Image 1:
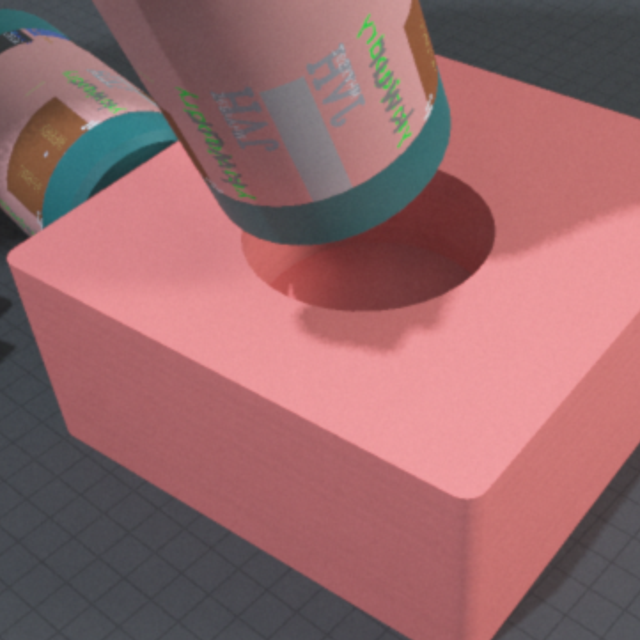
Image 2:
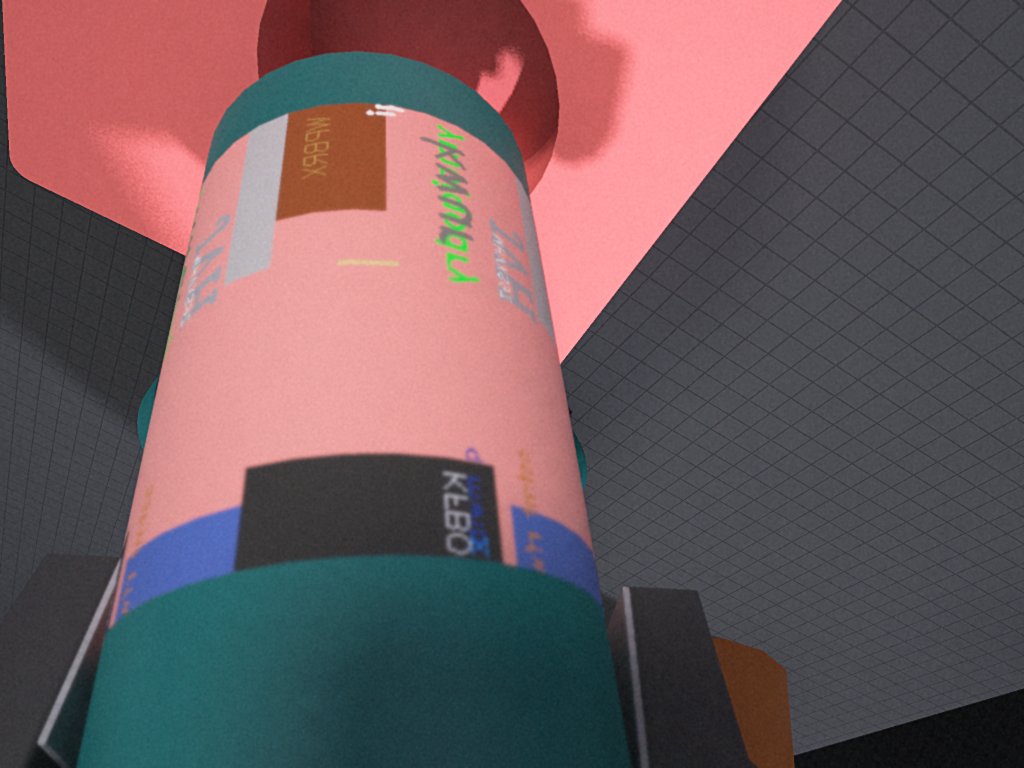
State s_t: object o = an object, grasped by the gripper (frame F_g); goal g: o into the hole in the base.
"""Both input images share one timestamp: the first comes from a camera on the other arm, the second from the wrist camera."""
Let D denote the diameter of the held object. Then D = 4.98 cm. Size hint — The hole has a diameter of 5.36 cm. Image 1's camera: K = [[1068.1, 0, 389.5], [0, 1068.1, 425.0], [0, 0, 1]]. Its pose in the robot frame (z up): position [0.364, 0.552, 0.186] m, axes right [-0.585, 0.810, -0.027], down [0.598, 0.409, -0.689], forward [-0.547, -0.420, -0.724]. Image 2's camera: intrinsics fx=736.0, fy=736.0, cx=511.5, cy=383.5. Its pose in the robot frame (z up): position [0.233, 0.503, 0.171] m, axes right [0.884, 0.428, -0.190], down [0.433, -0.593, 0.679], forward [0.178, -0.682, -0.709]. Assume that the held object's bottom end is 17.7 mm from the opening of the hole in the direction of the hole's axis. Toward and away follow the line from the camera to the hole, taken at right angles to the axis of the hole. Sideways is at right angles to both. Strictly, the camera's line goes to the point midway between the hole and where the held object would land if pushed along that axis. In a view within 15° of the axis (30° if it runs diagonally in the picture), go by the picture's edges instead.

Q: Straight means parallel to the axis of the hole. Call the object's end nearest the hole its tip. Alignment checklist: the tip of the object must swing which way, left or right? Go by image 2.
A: right
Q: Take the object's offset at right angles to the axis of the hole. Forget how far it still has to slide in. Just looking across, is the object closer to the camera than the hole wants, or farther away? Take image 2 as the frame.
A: farther away
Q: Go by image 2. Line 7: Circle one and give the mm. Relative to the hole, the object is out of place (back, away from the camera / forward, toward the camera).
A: Back, away from the camera, 6 mm
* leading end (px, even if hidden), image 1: (331, 150)
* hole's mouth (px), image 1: (368, 229)
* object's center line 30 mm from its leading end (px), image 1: (279, 35)
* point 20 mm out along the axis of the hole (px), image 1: (364, 145)
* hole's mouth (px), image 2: (406, 104)
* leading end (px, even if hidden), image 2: (373, 190)
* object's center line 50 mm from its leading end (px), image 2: (371, 456)
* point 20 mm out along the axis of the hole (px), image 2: (368, 157)
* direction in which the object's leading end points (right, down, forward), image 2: [-0.10, -0.81, 0.58]
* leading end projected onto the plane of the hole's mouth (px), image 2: (405, 141)
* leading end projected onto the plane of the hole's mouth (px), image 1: (337, 223)
